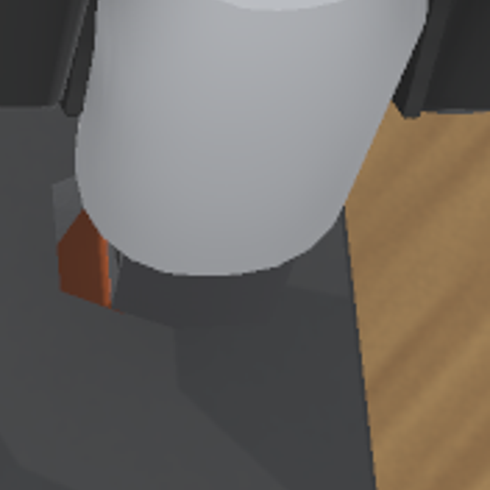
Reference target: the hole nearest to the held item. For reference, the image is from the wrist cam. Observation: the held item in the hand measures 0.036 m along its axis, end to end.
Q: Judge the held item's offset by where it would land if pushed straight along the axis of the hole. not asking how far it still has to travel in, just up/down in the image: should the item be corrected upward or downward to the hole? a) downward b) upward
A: b

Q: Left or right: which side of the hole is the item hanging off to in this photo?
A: right

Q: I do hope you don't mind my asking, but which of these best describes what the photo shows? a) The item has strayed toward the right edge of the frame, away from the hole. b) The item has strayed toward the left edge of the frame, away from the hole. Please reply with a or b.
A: a

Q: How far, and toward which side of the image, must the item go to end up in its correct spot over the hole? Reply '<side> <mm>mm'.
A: left 1.7mm

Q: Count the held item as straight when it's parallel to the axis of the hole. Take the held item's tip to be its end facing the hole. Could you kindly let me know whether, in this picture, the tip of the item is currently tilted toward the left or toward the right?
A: The tip is tilted toward the right.

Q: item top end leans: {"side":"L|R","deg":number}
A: {"side":"L","deg":11}

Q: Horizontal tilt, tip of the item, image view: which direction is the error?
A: Right
